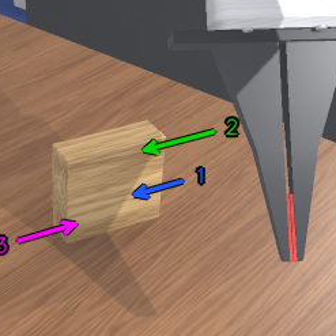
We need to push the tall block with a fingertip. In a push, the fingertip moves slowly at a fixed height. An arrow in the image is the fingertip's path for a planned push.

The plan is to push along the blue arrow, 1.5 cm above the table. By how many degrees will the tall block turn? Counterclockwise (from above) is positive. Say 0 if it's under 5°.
0
